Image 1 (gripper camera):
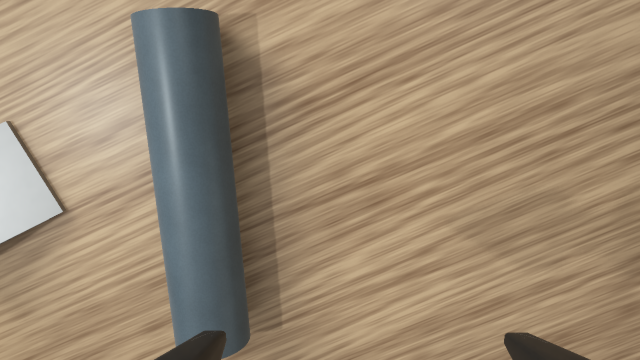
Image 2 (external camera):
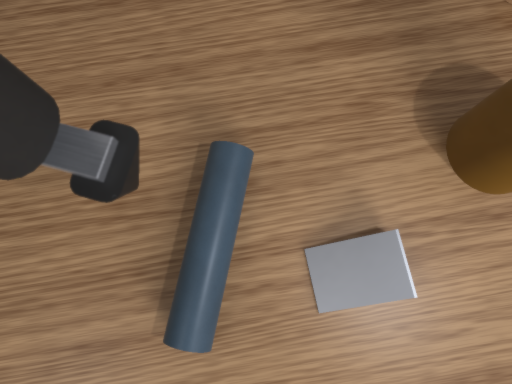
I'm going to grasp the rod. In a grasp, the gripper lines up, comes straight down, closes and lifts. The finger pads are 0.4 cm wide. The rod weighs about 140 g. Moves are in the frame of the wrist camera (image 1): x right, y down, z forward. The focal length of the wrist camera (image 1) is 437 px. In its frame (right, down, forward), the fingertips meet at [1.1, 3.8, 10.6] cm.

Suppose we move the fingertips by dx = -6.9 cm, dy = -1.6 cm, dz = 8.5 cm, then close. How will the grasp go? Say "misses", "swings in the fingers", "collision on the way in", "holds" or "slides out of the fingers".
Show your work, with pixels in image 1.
Open fingertips: [110, 230] and [263, 231]
Their height above the table: 3.2 cm
Way in: clear.
The fingers overlap it by 0.4 cm from their tips.
They meet a corner or a slope.
That's too steep for friction to hold.
Answer: slides out of the fingers

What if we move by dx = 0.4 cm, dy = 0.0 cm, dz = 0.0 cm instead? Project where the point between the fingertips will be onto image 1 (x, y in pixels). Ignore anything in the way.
[382, 337]

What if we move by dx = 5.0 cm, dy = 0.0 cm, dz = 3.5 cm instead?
[509, 299]
